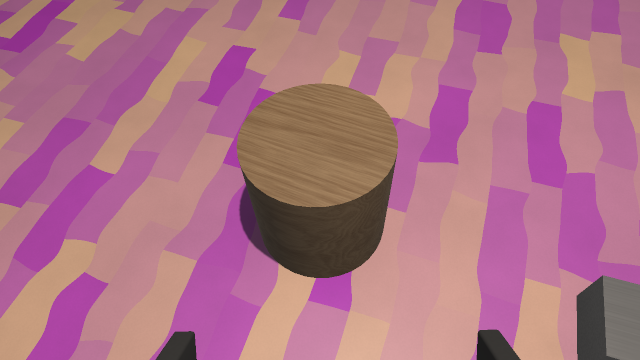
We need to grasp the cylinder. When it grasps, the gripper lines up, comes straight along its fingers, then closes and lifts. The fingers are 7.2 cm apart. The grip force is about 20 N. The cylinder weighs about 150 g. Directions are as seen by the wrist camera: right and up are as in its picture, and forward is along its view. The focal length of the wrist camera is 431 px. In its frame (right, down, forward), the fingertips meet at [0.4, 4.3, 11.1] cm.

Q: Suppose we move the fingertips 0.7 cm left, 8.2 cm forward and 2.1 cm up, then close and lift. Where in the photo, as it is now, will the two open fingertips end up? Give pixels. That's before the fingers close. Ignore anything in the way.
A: [232, 228] and [392, 226]

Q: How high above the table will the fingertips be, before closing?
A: 4.0 cm

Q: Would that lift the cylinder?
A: No

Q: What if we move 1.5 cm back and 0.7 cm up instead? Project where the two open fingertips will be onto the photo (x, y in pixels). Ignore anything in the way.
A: [177, 338] and [500, 337]

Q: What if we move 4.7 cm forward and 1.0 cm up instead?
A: [233, 270] and [429, 268]
